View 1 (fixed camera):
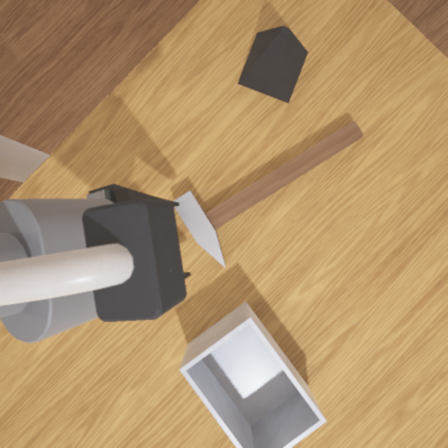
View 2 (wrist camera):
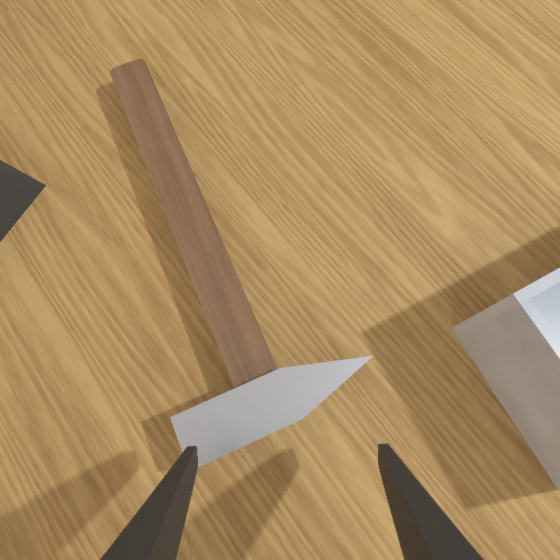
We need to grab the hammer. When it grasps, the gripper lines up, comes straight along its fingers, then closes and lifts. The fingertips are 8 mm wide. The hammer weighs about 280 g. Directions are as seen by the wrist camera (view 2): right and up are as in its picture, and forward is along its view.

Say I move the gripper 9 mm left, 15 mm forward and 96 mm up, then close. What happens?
The fingers miss it, and close on air.
